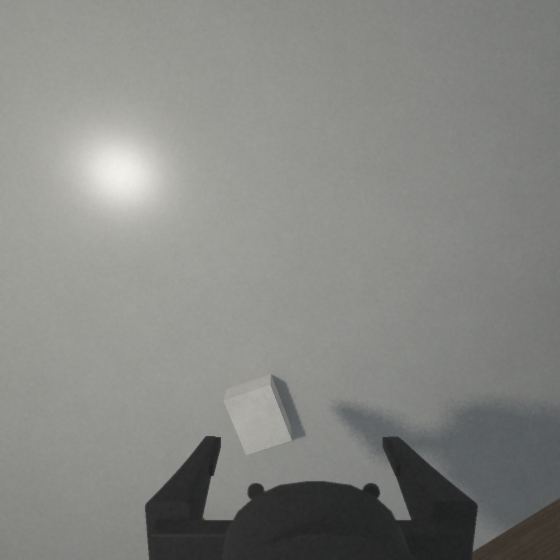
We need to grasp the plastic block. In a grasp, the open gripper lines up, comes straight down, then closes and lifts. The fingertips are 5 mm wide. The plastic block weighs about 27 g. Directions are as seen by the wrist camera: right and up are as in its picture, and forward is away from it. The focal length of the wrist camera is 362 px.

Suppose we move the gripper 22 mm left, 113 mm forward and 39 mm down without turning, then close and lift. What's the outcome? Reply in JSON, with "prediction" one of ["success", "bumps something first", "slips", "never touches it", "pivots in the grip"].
{"prediction": "success"}

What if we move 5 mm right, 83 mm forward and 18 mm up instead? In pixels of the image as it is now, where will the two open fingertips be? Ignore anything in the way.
(247, 361) and (354, 361)

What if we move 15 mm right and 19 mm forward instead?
(257, 425) and (401, 425)

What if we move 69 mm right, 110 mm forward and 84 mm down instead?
(335, 487) and (432, 487)

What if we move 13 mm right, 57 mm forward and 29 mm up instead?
(257, 352) and (376, 352)

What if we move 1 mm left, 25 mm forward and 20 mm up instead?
(226, 381) and (365, 381)

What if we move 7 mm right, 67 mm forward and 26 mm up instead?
(248, 354) and (362, 354)

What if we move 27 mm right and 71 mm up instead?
(280, 284) and (441, 284)

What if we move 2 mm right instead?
(224, 441) and (386, 441)
